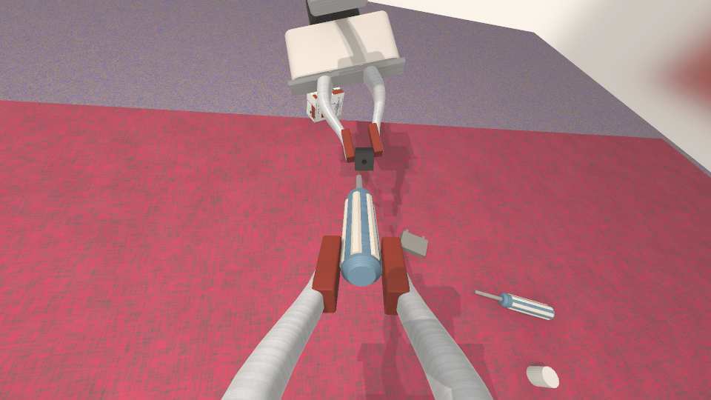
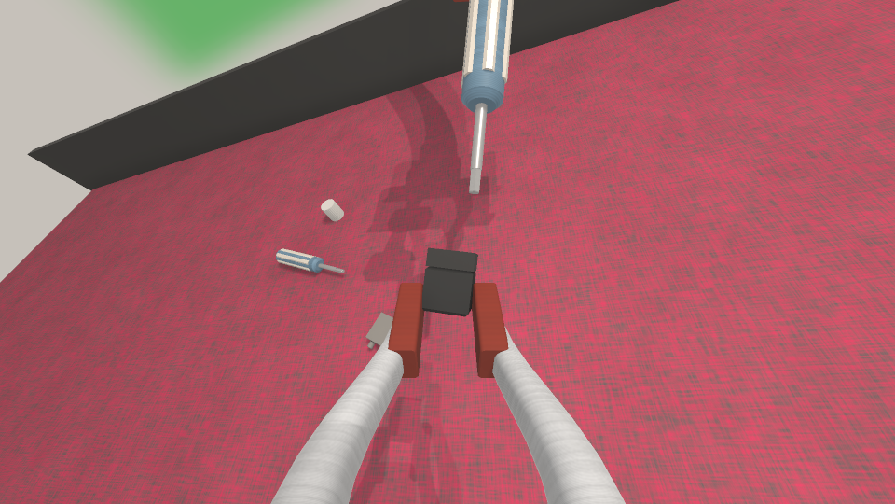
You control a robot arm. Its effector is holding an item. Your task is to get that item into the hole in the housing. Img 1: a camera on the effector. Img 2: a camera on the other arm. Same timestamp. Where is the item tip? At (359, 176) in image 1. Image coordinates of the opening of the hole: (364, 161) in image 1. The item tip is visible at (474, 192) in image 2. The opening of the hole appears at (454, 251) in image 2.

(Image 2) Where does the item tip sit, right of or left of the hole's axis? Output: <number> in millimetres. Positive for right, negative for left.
5.2
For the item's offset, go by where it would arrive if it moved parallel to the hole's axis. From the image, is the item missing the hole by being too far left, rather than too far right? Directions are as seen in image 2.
No
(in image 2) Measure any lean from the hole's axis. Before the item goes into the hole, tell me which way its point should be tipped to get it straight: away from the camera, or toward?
Away
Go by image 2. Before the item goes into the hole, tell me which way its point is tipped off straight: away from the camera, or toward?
Toward
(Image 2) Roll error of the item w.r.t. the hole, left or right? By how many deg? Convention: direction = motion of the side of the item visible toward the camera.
Unclear from this view: somewhere between 56° left and 16° left. A closer look or another angle would help.
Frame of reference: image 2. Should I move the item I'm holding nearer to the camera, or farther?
I should move it nearer.
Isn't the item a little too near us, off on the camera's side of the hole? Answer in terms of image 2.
No
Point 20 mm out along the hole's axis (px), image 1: (364, 168)
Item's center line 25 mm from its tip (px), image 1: (359, 189)
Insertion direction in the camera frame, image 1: [0.04, -0.42, 0.90]
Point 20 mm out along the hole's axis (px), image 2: (460, 202)
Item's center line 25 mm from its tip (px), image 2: (479, 136)
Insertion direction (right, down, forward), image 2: [-0.12, 0.99, -0.02]
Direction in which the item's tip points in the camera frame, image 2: [-0.09, 0.99, -0.08]
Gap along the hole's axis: 25.7 mm
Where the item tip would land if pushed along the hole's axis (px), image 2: (467, 253)
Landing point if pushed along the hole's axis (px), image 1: (359, 167)
